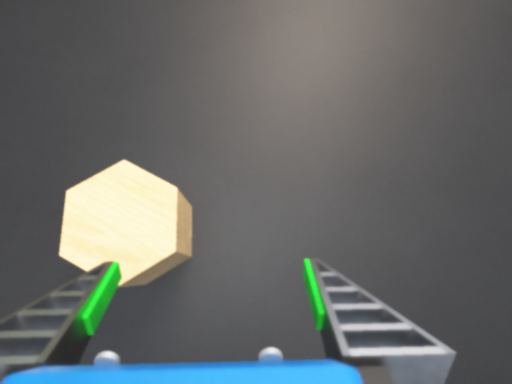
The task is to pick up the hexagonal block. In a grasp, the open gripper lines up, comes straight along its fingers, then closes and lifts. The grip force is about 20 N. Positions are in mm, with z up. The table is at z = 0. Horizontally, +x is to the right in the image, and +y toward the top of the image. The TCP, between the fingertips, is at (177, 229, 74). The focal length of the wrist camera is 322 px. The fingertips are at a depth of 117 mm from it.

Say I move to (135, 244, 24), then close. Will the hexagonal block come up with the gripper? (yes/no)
yes

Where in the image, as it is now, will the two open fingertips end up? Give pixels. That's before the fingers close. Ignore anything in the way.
(76, 241) and (204, 240)

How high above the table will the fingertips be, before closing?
24 mm
